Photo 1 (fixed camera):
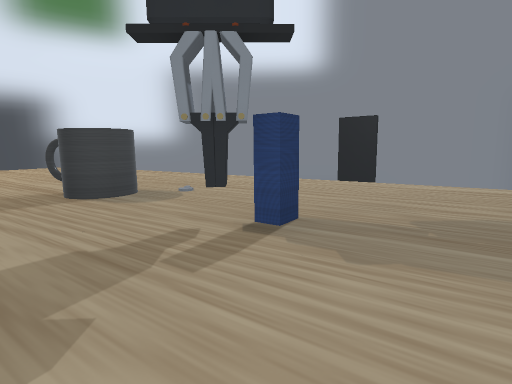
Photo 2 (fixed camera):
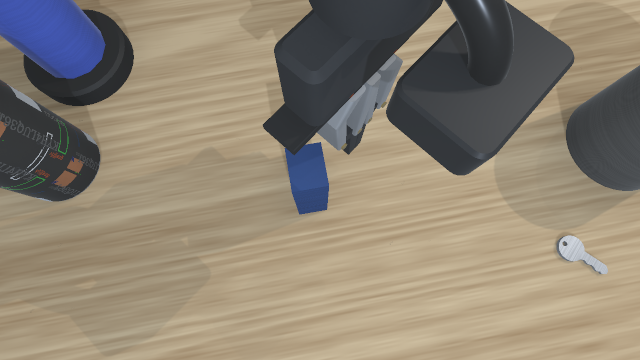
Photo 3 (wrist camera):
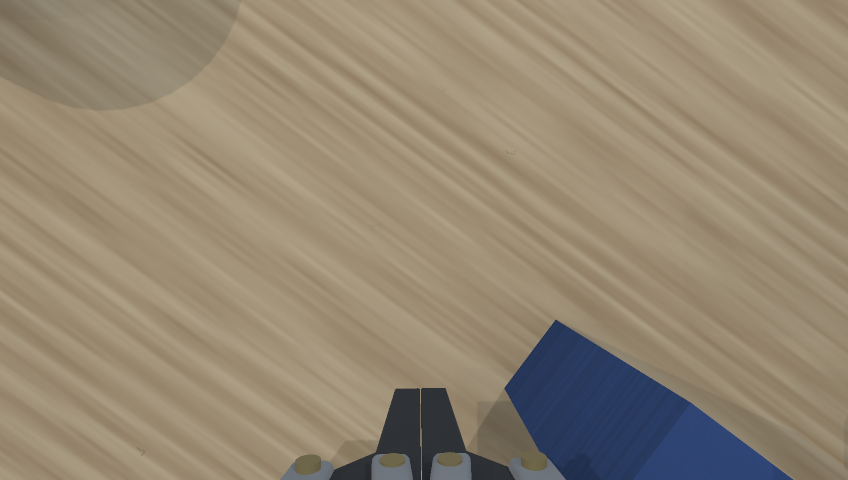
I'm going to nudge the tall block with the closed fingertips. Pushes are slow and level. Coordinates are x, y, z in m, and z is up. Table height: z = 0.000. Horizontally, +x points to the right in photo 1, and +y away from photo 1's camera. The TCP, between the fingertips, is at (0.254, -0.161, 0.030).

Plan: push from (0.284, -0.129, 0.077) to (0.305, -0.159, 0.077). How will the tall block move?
It starts to tip over.
